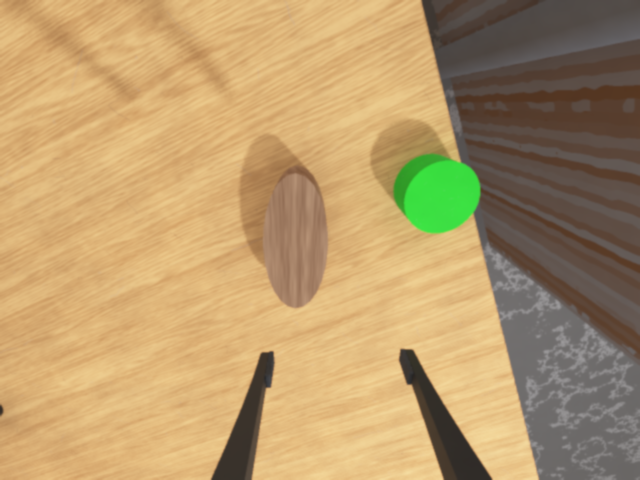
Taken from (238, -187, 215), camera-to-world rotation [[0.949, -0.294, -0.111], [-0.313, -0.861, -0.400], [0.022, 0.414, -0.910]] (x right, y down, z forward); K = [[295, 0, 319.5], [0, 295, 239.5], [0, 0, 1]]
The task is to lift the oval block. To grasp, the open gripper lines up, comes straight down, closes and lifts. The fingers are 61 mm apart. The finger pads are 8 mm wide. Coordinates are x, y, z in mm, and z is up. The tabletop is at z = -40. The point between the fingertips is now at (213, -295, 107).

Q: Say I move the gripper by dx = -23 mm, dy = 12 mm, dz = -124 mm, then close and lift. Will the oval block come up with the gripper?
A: Yes

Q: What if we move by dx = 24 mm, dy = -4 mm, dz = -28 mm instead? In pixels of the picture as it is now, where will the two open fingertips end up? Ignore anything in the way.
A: (322, 312) and (428, 310)

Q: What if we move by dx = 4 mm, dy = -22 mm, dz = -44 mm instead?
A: (300, 326) and (393, 324)
